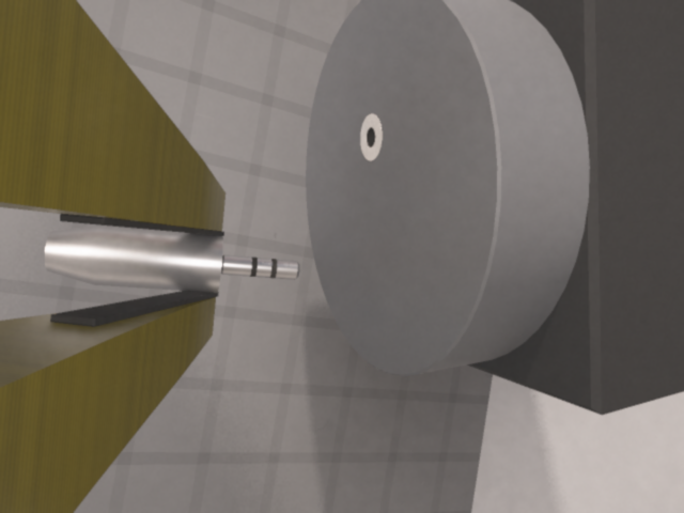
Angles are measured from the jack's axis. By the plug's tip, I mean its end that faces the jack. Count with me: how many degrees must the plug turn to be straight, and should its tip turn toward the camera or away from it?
9 degrees, away from the camera.
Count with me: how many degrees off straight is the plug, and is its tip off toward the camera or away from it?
9 degrees, toward the camera.
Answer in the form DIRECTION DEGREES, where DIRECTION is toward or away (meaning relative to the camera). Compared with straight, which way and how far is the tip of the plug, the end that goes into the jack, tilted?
toward 9
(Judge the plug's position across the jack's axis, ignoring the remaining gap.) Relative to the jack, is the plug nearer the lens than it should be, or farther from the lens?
Farther
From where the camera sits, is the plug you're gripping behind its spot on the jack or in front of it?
Behind
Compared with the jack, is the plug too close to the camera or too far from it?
Too far
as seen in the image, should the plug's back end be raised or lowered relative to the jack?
it should be lowered.
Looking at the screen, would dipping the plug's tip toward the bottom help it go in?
No
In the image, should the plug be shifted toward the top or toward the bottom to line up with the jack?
Toward the top
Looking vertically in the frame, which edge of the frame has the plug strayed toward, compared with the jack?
The bottom edge
